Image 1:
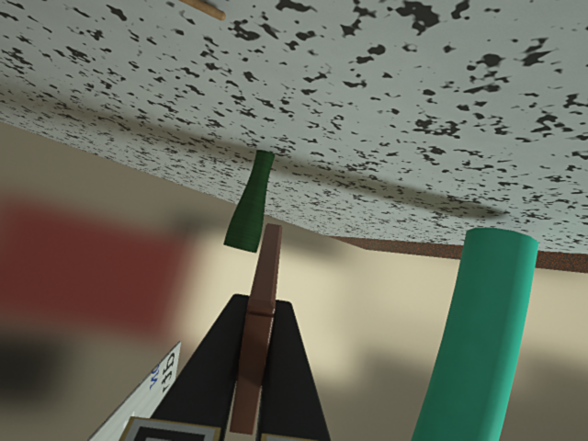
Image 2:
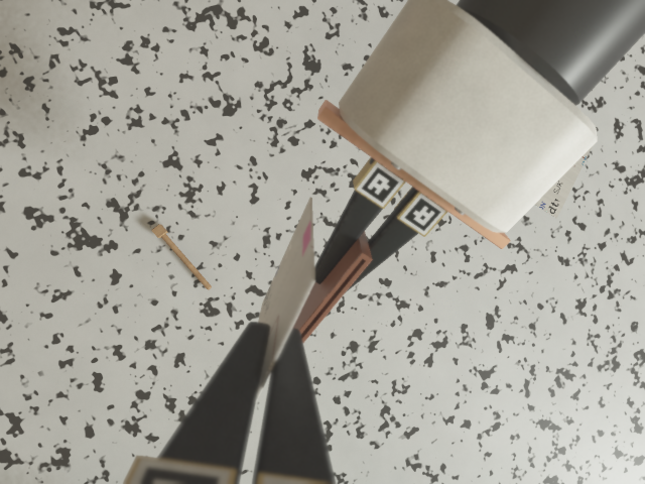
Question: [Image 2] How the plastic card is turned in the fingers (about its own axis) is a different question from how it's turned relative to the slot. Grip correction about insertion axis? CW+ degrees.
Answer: -13°
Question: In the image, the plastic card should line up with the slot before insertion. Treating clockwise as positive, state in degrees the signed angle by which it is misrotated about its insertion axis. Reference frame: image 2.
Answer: -10°
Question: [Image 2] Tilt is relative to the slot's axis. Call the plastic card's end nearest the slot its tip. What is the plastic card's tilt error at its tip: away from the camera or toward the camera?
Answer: The tip is off by 6° away from the camera.
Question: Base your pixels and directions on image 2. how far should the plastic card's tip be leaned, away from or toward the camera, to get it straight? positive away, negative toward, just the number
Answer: -6°
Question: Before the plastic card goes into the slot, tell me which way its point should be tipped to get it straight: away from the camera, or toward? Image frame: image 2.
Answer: Toward
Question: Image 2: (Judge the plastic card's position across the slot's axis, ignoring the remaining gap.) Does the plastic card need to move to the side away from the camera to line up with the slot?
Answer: Yes
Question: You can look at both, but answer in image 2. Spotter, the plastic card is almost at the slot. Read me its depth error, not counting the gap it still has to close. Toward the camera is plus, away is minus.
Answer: +27.7 mm
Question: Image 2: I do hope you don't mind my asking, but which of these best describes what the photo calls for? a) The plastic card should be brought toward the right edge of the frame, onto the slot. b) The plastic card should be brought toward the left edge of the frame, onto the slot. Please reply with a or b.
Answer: a
